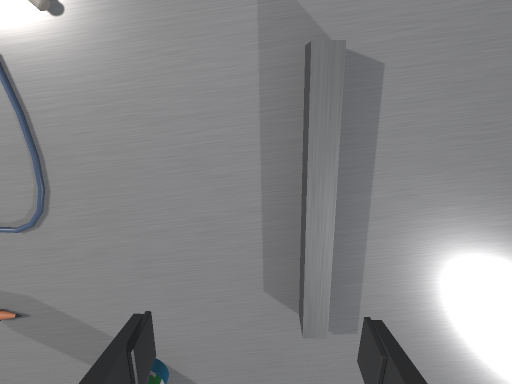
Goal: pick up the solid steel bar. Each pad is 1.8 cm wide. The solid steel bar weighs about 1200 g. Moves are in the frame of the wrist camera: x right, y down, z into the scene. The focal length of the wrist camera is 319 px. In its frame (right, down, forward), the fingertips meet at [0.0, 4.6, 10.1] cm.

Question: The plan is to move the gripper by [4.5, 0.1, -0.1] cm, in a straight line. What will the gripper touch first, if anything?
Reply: Nothing
